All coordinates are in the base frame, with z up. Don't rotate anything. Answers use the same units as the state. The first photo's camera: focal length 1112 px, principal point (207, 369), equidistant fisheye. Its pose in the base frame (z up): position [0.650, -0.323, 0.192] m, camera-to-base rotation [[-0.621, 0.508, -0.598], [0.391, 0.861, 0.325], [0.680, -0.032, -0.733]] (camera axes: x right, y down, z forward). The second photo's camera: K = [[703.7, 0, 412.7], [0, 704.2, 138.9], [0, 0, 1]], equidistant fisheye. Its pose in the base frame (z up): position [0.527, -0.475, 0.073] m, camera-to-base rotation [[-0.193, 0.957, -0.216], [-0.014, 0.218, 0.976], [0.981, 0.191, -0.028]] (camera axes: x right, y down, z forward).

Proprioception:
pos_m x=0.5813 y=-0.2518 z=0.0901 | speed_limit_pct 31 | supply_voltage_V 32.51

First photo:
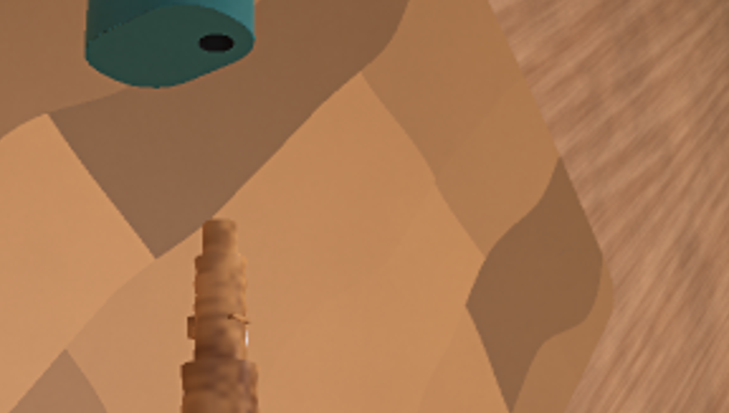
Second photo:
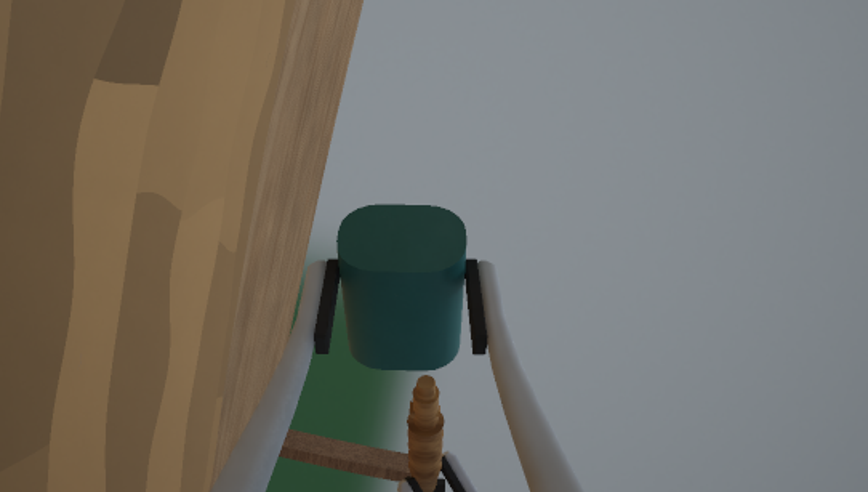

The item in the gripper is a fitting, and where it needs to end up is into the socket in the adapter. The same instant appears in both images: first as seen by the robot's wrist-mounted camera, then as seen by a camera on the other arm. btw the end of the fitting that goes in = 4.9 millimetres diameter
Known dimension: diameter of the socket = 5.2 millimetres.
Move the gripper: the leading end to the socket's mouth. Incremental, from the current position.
x=-0.0156 y=-0.0221 z=-0.0023

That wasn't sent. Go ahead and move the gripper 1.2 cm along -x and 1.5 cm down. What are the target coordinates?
x=0.5693 y=-0.2518 z=0.0751
